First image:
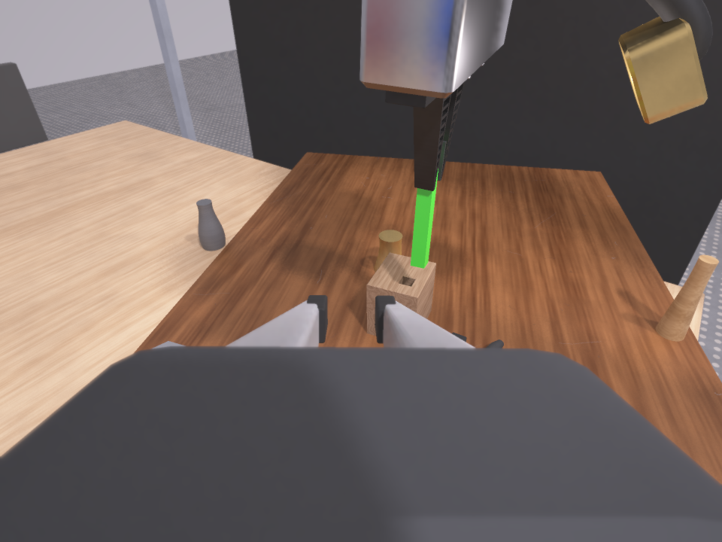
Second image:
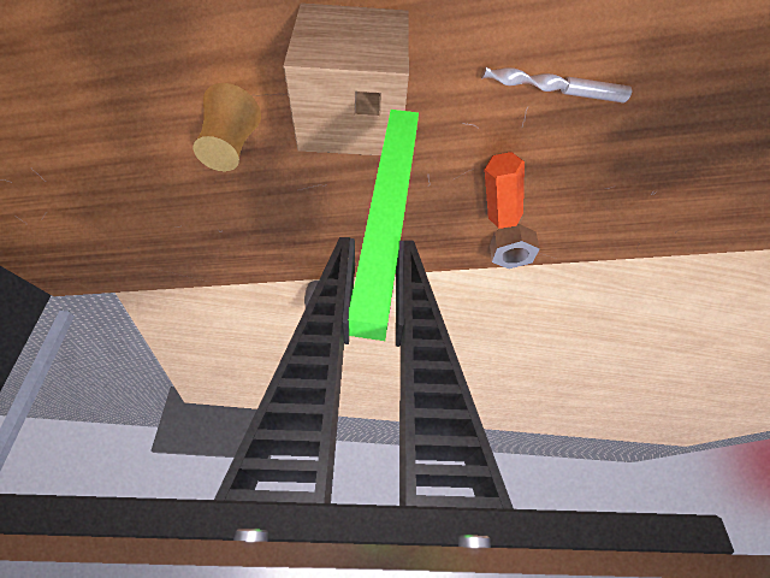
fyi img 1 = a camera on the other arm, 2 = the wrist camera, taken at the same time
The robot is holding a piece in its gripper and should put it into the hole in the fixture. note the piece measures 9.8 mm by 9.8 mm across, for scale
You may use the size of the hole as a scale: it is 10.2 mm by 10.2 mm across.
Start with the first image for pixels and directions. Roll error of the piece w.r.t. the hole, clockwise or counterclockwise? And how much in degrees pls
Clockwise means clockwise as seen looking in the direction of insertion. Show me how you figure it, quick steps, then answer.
Across its tip, its midline runs from [412, 262] to [426, 265]
Matched to the hole, that would run from [412, 262] to [426, 265]
So it's rolled about 0°
Final answer: 0°
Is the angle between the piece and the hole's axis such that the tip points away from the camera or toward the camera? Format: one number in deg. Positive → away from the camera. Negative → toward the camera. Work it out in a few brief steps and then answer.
If it were straight, the piece would be seen about 56° from end-on
It's seen about 62° from end-on
Its tail end leans 62 - 56 = 6° away from the camera, so its tip points toward the camera
Final answer: -6
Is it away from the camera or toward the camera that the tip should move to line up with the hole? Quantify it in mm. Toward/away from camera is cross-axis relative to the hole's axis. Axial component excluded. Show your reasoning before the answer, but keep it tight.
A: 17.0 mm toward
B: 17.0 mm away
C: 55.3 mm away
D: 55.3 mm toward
The first image: tip at [419, 264], hole at [406, 280]
The second image: tip at [403, 123], hole at [367, 104]
Let g be the gap along the axis, d the offset away from the first image's camera, and s the offset to the right in the first image
s ≈ 8.0 mm
In the first image it looks 12.1 mm out along the axis: 0.81 g + 0.59 d - 0.01 s = 12.1
In the second image it looks 13.3 mm across the axis (right is positive): -0.94 d - 0.33 s = 13.3
Solving: g = 27.4 mm, d = -17.0 mm
Final answer: B
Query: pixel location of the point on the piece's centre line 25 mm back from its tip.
[422, 230]
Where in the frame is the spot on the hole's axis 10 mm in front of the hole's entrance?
[407, 270]
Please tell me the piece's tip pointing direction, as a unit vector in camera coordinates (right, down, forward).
[-0.02, 0.87, 0.49]
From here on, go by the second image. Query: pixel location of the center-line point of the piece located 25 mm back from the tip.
[394, 172]
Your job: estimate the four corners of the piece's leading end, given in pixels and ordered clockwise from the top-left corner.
[390, 109], [418, 112], [415, 136], [389, 133]
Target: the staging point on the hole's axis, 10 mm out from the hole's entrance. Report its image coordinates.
[366, 119]
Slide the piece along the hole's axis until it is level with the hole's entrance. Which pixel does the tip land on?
[403, 77]
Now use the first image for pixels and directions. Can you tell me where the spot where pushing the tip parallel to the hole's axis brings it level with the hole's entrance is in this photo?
[416, 295]
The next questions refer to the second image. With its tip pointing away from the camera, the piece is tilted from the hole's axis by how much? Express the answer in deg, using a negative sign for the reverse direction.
-1
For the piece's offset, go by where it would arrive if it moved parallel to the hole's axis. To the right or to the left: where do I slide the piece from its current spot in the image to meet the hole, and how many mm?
To the left, 14.2 mm
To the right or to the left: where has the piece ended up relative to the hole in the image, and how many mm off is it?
To the right, 14.2 mm
